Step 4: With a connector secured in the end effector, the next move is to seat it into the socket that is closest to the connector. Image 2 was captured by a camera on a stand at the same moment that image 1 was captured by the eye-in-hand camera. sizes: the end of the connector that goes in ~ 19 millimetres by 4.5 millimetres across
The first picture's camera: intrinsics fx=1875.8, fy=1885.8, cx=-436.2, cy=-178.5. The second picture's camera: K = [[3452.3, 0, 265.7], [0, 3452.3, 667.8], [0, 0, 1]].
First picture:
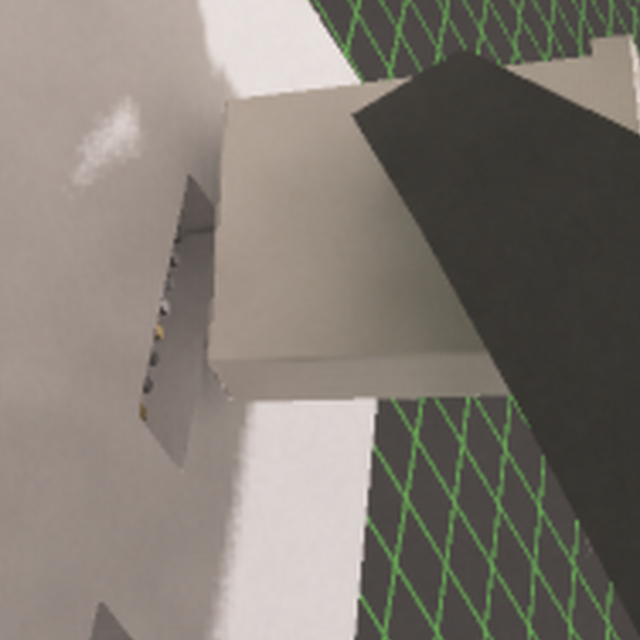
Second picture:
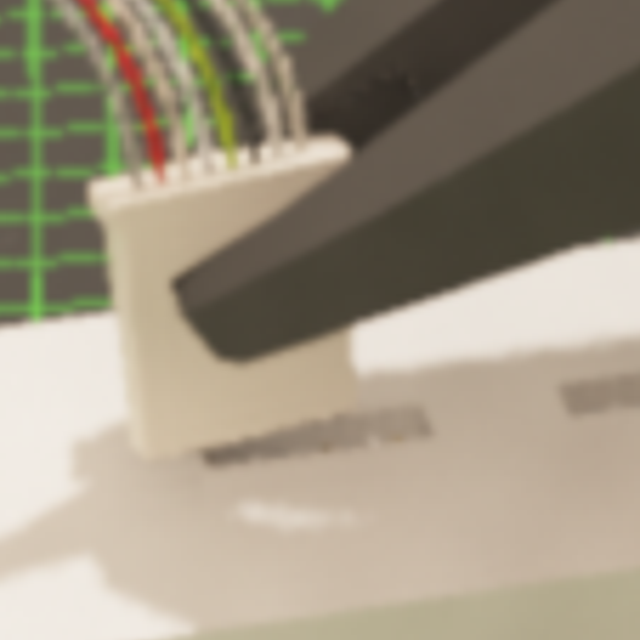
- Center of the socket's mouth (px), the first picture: (185, 314)
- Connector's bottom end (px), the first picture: (227, 244)
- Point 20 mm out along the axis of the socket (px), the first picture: (534, 248)
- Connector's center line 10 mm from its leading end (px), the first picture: (400, 231)
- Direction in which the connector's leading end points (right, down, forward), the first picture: [-0.80, 0.20, 0.57]
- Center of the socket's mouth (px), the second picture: (314, 435)
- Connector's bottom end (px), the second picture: (244, 427)
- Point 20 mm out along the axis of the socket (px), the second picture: (306, 235)
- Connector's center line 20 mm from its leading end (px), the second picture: (224, 205)
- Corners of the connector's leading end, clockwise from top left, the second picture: (128, 442), (340, 390), (360, 411), (146, 464)
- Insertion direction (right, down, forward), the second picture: [0.04, 0.76, 0.65]
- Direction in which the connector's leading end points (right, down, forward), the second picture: [0.08, 0.85, 0.51]
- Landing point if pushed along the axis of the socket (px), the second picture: (245, 441)
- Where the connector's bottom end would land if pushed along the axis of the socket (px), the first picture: (204, 249)
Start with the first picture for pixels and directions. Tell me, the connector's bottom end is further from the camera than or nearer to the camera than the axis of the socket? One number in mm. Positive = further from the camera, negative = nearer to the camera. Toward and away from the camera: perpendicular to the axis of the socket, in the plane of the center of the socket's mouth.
4.7
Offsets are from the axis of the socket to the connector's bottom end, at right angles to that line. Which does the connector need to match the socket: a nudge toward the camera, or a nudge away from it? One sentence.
It needs a nudge toward the camera.
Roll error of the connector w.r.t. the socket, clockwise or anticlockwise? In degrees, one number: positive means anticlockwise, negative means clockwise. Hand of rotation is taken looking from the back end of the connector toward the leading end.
11
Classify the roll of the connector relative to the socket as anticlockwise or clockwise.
Anticlockwise
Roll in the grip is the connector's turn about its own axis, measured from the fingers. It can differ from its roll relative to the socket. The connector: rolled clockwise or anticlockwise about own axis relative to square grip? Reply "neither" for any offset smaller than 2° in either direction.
Anticlockwise
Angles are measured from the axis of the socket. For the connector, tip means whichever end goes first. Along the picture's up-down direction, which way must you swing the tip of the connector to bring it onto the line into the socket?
Downward
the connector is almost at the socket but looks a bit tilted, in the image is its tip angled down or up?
its tip is angled up.
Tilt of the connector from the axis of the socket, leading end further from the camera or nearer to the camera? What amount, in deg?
Nearer, 7°
